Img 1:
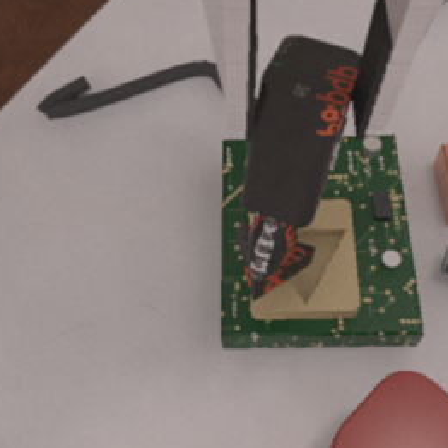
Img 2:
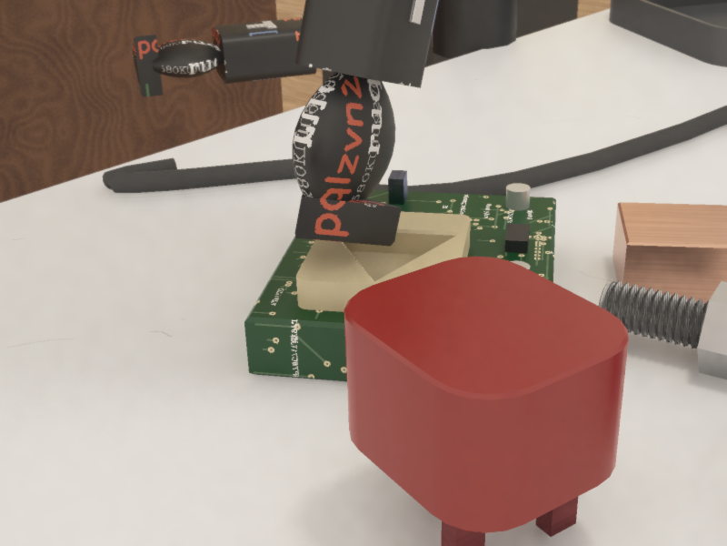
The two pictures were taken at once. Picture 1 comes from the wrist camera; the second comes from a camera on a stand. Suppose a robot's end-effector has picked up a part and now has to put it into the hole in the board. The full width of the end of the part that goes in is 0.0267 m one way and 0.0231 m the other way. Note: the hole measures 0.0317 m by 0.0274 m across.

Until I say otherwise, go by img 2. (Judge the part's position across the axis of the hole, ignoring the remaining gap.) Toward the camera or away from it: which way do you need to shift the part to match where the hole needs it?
Away

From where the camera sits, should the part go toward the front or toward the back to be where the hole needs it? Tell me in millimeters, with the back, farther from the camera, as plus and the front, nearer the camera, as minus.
+5.5 mm

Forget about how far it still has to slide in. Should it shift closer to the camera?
No

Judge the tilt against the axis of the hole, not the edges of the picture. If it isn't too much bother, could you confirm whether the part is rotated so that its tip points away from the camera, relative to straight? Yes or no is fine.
No

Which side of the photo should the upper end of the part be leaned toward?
The left.

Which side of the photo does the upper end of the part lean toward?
The right.

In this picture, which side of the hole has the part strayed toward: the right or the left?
It has strayed toward the left.

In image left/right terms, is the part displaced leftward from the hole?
Yes
